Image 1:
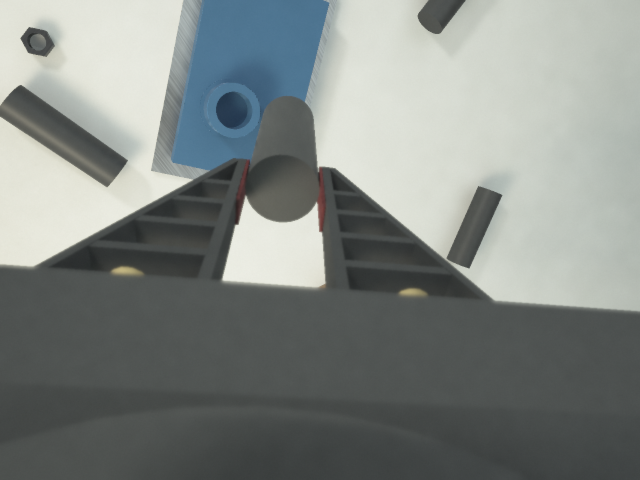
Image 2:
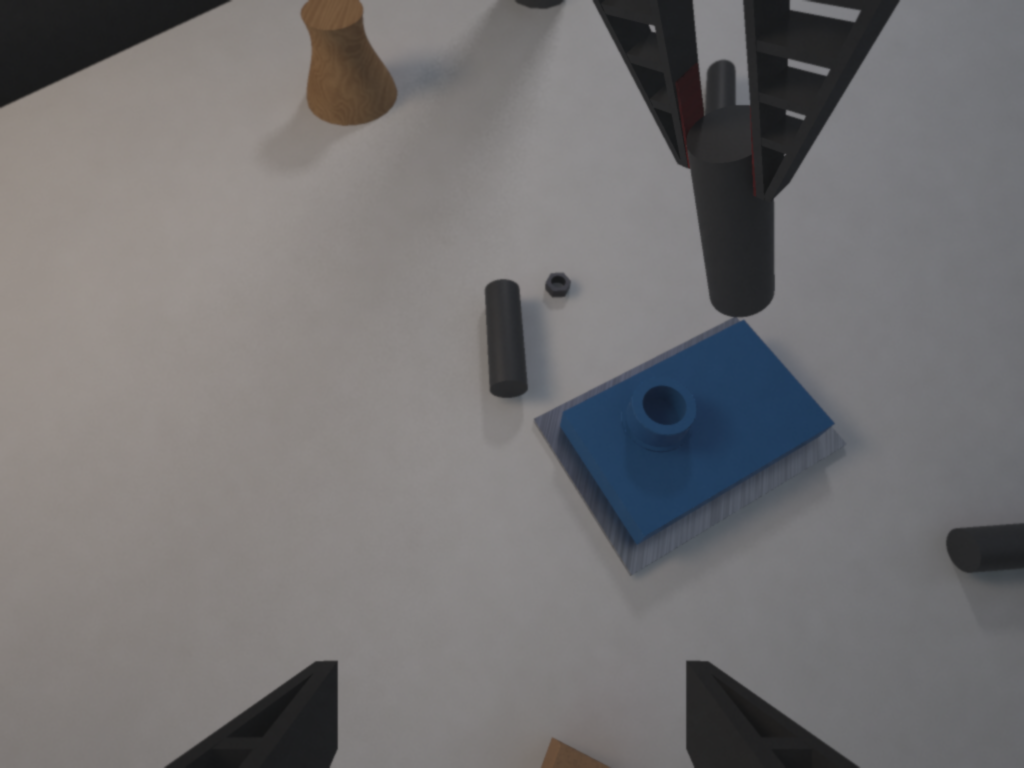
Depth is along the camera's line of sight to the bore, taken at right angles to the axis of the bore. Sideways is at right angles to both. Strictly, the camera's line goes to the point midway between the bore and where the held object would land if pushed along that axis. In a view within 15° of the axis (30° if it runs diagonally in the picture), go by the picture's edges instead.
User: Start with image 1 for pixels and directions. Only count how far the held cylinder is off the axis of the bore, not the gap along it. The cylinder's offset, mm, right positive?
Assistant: 4.3 mm
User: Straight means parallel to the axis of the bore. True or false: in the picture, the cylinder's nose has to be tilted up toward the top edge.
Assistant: False
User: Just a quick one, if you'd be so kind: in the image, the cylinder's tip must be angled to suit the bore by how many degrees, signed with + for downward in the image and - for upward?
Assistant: +13°
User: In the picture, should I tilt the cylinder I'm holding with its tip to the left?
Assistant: Yes
